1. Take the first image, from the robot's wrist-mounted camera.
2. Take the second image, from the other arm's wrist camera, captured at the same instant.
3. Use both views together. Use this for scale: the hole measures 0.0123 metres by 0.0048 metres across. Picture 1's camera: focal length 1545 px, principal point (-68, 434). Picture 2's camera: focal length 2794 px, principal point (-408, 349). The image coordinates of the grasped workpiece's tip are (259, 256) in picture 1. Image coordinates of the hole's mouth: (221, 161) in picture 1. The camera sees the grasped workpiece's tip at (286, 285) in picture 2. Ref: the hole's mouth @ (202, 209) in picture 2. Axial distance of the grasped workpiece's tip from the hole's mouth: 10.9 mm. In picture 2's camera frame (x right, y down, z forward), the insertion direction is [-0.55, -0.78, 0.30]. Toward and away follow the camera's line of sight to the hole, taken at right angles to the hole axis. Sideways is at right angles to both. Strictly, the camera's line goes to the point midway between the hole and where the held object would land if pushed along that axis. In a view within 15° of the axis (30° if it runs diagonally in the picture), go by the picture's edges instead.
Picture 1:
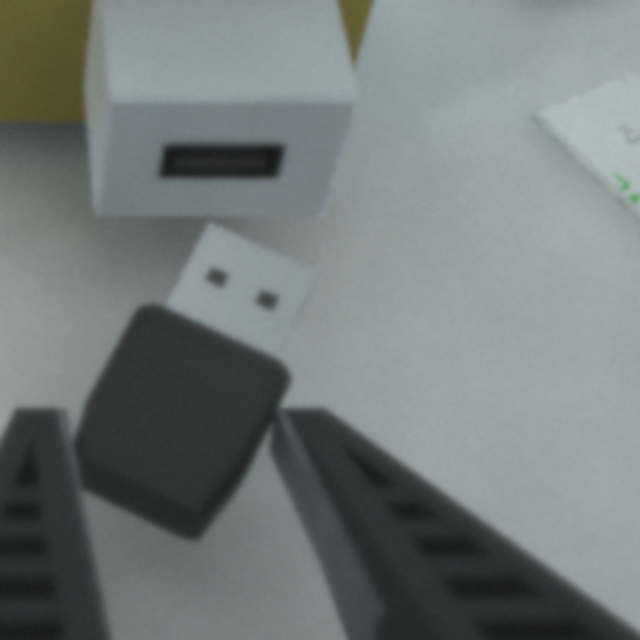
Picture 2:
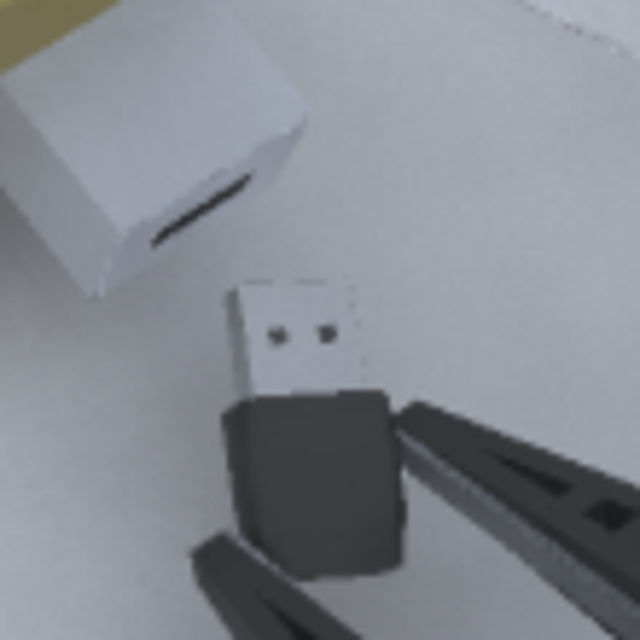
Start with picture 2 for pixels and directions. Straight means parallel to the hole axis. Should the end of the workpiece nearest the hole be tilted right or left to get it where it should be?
left

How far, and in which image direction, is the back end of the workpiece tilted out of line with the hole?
29° to the left

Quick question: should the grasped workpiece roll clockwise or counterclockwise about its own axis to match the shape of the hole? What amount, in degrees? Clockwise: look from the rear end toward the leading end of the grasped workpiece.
Counterclockwise, 4 deg

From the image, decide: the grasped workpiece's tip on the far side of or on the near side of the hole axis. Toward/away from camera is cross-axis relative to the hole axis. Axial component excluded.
Far side

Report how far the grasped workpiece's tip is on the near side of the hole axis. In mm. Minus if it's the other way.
-3.5

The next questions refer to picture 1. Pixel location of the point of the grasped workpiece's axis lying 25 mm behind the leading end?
(156, 457)

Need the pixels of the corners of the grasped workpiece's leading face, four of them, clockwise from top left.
(208, 219), (321, 270), (309, 293), (200, 244)

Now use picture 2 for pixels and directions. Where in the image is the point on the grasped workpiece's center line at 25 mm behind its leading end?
(323, 527)

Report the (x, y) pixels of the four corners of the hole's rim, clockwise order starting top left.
(159, 229), (254, 169), (244, 188), (150, 249)

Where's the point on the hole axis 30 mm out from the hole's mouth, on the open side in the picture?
(390, 440)

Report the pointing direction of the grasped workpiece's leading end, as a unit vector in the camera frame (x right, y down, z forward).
[-0.09, -0.97, 0.23]

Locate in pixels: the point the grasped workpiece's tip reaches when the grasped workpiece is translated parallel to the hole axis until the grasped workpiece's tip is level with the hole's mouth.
(219, 204)

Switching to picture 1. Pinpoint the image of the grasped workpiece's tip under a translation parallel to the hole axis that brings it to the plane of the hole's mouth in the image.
(246, 178)

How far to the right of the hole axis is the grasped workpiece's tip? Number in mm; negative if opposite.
2.2

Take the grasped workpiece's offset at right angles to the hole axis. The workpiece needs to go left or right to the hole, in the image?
Left
